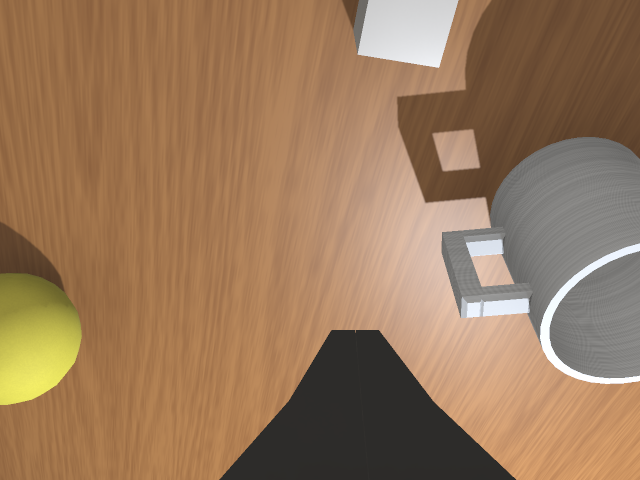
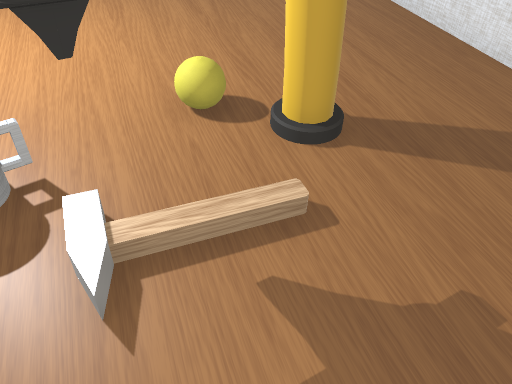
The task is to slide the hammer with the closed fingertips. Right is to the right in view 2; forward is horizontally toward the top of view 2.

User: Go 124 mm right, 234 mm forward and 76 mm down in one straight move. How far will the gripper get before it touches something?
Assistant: All the way
